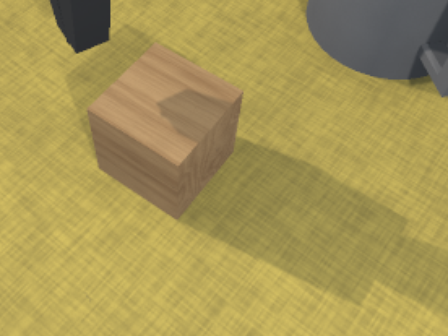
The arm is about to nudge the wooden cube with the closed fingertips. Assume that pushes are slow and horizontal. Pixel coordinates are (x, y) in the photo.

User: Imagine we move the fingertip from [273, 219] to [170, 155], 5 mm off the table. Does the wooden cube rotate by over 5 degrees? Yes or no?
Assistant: No

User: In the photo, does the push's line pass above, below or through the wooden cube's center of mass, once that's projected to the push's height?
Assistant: Through it

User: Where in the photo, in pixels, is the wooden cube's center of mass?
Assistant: [166, 132]
